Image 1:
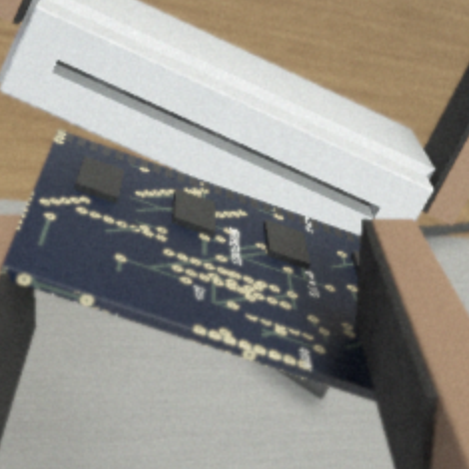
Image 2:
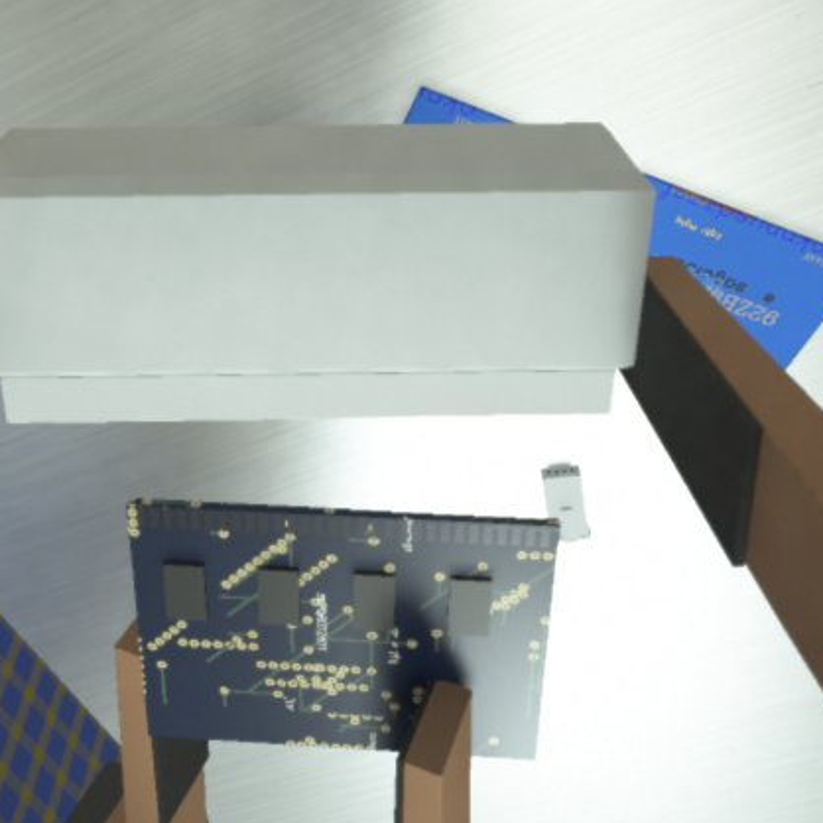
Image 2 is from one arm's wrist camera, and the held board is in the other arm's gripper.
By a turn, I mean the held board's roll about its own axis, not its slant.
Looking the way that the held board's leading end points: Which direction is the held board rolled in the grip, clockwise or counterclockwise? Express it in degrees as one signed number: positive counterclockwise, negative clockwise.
-20
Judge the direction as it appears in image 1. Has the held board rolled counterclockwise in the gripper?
No
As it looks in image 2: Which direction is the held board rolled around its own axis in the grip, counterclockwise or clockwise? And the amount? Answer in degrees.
Counterclockwise, 20 deg
